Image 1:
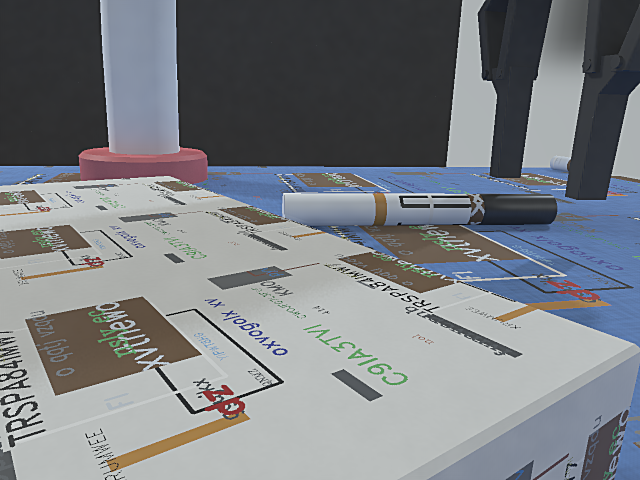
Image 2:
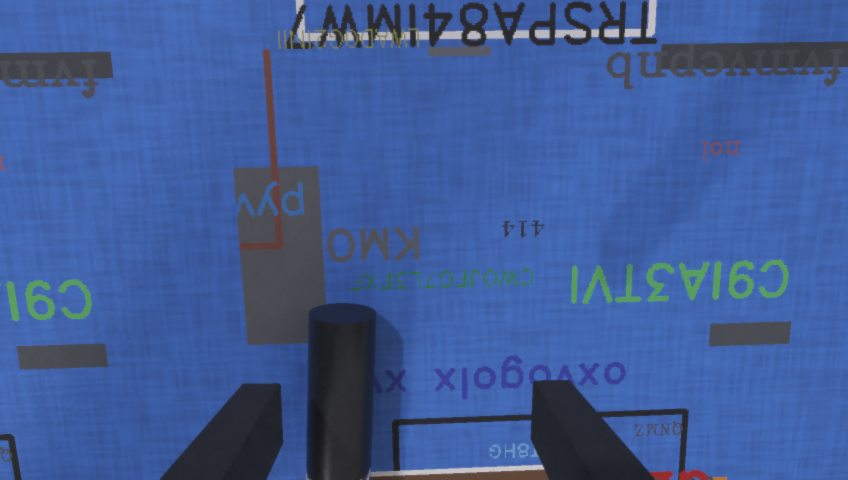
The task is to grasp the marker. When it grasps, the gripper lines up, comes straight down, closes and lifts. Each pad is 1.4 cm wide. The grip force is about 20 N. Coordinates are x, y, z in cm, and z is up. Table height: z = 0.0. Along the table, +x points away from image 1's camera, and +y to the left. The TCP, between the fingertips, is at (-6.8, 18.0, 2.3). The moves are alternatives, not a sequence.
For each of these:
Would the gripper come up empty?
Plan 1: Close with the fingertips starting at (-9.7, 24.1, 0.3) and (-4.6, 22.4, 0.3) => No.
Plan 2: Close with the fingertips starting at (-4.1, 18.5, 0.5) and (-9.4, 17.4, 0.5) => No.
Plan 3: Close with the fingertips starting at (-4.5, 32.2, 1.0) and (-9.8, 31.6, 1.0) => Yes.
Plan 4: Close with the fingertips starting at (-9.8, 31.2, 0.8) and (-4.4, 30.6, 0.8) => Yes.
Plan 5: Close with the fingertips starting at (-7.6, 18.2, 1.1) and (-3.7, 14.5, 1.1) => Yes.
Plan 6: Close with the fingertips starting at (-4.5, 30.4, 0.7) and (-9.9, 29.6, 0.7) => No.
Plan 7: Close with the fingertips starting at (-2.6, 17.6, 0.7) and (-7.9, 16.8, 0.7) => No.
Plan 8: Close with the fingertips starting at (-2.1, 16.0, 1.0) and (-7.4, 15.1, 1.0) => Yes.
